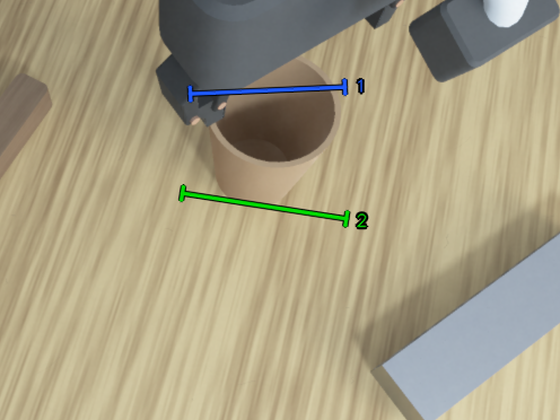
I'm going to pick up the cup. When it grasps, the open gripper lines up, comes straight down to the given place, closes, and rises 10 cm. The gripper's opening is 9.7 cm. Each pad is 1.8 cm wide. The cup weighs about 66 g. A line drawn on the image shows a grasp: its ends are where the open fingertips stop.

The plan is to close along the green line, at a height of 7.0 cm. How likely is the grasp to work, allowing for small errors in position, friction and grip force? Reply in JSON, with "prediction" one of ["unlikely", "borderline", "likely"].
{"prediction": "unlikely"}
